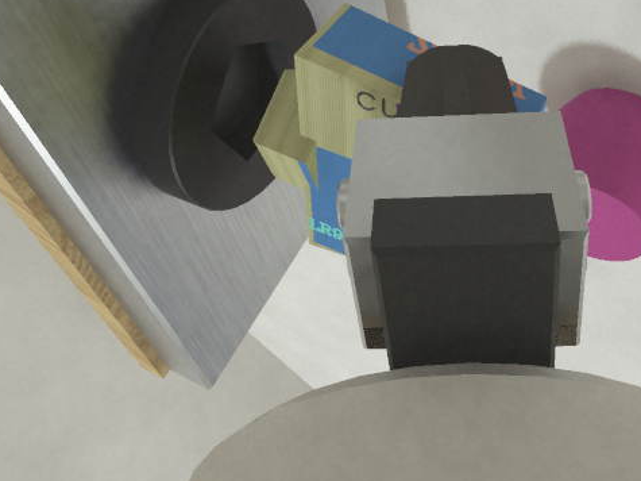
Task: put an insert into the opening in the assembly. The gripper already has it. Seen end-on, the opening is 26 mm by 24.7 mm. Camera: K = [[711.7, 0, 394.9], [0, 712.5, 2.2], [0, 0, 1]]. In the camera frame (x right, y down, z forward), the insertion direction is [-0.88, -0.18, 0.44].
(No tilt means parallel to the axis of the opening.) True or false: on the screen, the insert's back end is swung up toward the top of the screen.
False

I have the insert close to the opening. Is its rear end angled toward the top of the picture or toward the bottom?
Bottom

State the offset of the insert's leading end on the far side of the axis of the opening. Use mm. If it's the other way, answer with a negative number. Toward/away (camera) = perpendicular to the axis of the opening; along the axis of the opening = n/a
-2.8

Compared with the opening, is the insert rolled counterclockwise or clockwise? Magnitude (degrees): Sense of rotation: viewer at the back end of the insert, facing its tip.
Clockwise, 7.6 degrees

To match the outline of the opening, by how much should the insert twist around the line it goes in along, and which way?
Anticlockwise, 7.6°.

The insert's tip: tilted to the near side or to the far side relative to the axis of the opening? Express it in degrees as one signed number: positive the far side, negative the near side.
-5.9

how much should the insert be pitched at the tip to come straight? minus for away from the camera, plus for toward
-5.9°

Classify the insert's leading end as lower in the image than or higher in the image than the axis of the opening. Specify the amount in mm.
Lower, 1.8 mm

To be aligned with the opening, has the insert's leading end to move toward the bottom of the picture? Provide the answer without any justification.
No
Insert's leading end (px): (288, 115)
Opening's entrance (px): (255, 96)
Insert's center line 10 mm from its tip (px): (334, 133)
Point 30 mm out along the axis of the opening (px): (387, 135)
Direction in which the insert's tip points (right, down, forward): [-0.89, -0.27, 0.35]
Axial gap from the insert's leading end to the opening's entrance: 10.5 mm
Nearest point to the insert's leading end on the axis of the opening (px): (298, 109)
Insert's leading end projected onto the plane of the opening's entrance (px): (244, 102)
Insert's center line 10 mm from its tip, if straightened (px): (333, 129)
